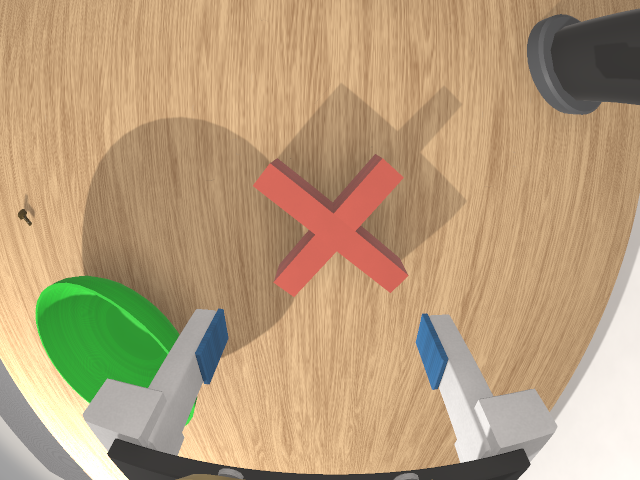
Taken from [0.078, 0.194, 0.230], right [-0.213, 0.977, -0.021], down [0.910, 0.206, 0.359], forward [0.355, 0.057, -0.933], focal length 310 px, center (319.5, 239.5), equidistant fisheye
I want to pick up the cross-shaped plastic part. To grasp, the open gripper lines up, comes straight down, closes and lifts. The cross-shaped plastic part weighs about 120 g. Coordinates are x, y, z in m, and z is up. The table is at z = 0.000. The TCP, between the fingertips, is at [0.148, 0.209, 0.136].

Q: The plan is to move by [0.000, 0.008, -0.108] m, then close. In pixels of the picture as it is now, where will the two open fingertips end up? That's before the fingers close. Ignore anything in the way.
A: [282, 233] and [388, 235]

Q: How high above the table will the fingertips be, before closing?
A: 0.028 m

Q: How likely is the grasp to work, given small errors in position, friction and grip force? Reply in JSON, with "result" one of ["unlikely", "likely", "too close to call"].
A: {"result": "likely"}

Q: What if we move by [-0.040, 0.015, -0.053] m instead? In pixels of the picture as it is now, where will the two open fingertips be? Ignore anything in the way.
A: [294, 200] and [442, 205]

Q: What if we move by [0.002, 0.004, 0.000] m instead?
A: [236, 329] and [426, 332]
